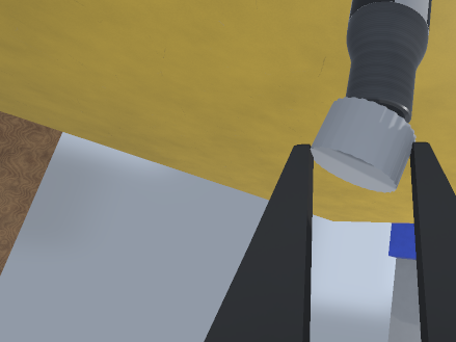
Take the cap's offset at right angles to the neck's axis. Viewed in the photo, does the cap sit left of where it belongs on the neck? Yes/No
Yes

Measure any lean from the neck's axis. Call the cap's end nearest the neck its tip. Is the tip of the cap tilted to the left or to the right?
The tip is tilted to the right.

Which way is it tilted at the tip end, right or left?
right

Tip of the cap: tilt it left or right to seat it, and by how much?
Left by 15°

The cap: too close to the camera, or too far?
Too close

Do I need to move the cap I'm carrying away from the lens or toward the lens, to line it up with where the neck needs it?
I need to move it away from the lens.

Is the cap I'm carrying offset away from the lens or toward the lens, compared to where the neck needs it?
It's offset toward the lens.
